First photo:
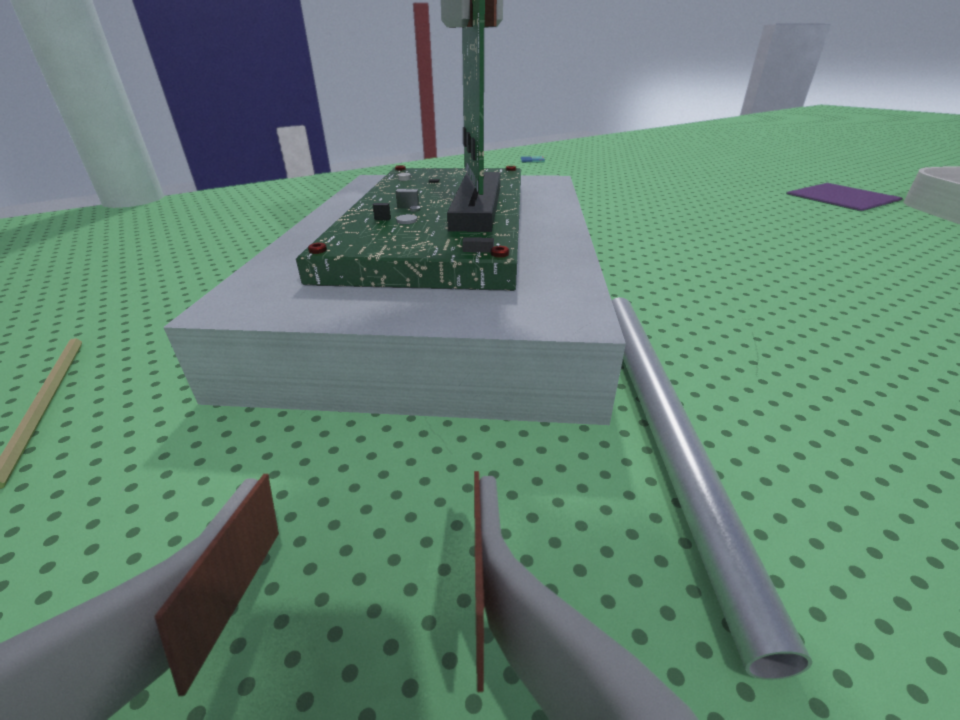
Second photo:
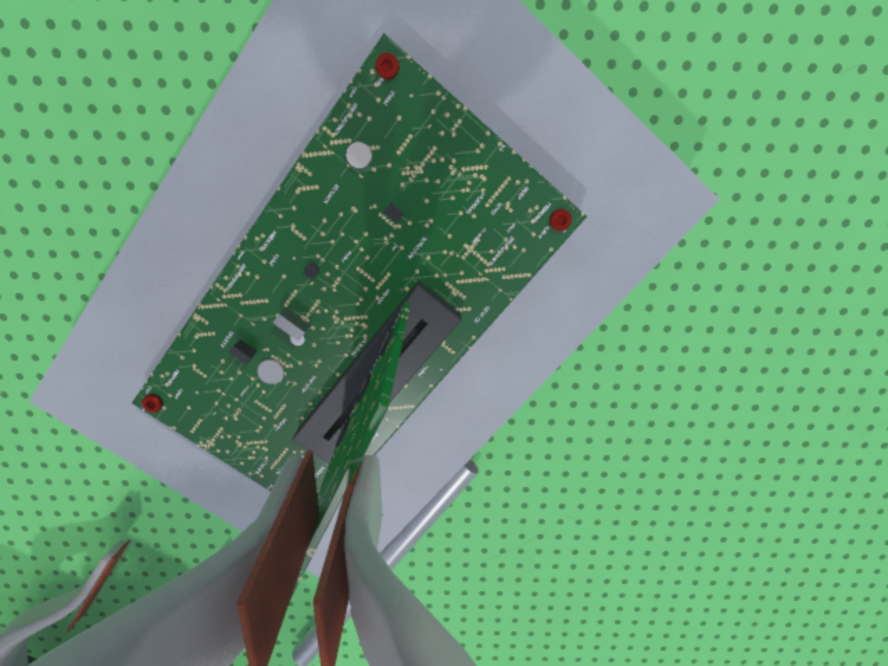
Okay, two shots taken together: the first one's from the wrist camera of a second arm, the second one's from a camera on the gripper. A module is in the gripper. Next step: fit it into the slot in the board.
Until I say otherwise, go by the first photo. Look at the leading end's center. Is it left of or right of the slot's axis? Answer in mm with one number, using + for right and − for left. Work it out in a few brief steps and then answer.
Leading end at [472, 179], slot at [477, 189]
Gap along the axis ≈ 2.9 mm
Pushed straight in, it lands at [472, 187]
Its miss has a component of 4.2 px left
Scale that way ≈ 2.48 px/mm
Offset = 4.2 / 2.48 = 1.7 mm
Final answer: -1.7
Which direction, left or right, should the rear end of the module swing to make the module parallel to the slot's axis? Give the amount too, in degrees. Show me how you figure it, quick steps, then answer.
Leading end at [472, 179]
30 mm back along its center line: [472, 93]
If it were straight, that would be at [471, 93]
The difference has a component of 0.9 px right
At about 2.73 px/mm, that's 0.9 / 2.73 = 0.3 mm
Its rear end leans asin(0.3 / 30) = 1° that way, so its leading end points left
Final answer: 1° left
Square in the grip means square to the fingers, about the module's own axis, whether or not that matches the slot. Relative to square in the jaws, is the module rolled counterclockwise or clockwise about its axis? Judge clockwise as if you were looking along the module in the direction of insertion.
clockwise
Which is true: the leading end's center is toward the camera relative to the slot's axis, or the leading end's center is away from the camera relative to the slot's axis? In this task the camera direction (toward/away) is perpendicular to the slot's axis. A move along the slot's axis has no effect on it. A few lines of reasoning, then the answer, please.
The first photo: leading end at [472, 179], slot at [477, 189]
The second photo: leading end at [372, 375], slot at [373, 382]
Let g be the gap along the axis, d the offset away from the first photo's camera, and s the offset to the right in the first photo
s ≈ -1.7 mm
In the first photo it looks 3.6 mm out along the axis: 0.97 g + 0.24 d = 3.6
In the second photo it looks -2.0 mm out along the axis: 0.43 g - 0.87 d + 0.23 s = -2.0
Solving: g = 2.9 mm, d = 3.3 mm
Final answer: away
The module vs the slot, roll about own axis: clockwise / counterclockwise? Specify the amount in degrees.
13° counterclockwise
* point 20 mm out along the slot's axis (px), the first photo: [476, 133]
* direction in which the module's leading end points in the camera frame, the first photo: [0.01, 0.83, 0.56]
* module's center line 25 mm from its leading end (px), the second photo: [358, 417]
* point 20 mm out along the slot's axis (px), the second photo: [362, 415]
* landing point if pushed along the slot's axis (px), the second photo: [373, 370]
